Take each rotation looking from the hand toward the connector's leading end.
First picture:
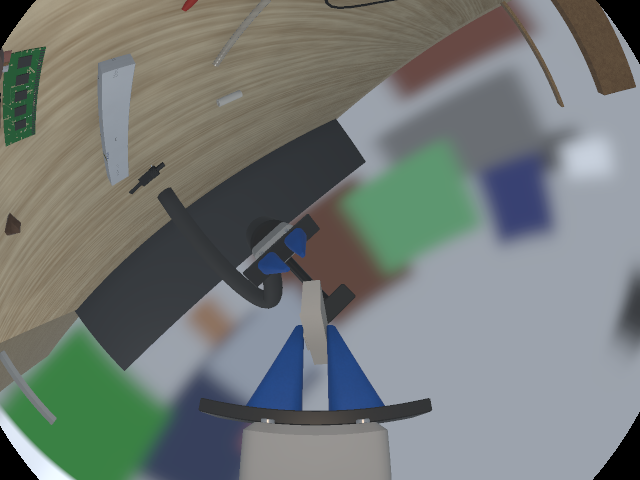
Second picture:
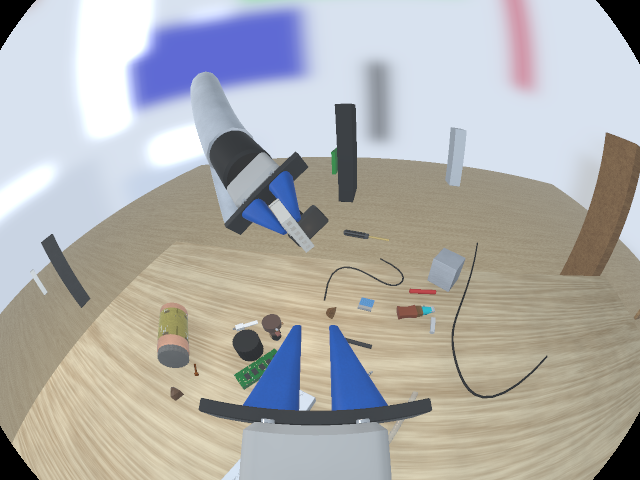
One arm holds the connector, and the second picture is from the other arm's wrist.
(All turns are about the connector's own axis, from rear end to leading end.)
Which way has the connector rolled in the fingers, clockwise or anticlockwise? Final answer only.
Anticlockwise

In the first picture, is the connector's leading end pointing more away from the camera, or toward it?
Away

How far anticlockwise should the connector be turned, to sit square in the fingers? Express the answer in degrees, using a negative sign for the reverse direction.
-9

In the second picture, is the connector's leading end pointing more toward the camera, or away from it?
Toward
